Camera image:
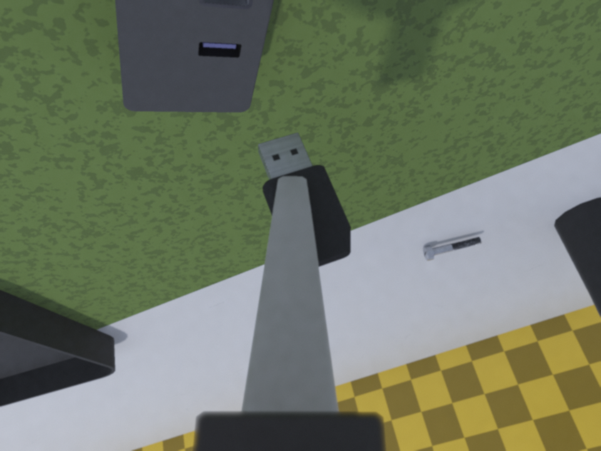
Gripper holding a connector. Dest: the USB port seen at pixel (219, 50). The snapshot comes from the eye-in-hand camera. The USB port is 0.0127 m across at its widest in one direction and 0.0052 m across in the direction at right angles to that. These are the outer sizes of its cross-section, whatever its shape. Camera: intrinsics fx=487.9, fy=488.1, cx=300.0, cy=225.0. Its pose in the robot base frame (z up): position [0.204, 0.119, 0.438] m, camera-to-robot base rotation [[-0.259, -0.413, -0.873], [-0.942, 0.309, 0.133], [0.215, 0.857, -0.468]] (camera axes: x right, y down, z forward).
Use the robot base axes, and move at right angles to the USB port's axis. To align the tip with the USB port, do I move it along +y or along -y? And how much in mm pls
+y, 9 mm

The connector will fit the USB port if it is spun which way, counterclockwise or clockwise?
clockwise

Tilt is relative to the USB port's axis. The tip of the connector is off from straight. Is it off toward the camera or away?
toward

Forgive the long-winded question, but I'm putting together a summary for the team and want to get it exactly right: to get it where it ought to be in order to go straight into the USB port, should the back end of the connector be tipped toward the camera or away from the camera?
Toward

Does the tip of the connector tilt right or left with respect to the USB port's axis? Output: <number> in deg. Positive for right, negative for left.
-8

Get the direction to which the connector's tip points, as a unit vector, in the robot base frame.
[0.17, 0.11, -0.98]

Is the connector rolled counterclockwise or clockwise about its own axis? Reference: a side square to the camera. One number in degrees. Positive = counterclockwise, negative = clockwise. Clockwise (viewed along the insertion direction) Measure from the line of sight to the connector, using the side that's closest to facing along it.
-12

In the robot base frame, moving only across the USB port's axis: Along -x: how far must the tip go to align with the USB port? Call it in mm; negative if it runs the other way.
-9

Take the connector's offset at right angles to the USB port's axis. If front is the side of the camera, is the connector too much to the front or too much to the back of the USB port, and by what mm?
Too much to the back, 7 mm.

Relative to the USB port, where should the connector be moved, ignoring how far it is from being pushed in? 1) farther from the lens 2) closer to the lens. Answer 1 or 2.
2

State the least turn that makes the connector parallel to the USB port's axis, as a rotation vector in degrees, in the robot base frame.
[-6, 10, 0]

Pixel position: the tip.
(278, 141)

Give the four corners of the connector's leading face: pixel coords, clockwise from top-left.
(257, 143), (298, 131), (297, 140), (257, 151)

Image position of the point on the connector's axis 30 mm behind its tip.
(316, 236)

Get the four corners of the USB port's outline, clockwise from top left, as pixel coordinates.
(199, 41), (241, 44), (239, 57), (197, 56)

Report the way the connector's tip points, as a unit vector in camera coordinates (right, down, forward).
[-0.35, -0.88, 0.32]

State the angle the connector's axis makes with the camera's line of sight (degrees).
61°

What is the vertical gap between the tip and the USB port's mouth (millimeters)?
33 mm

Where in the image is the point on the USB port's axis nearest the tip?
(236, 134)

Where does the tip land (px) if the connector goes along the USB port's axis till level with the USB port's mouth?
(257, 60)
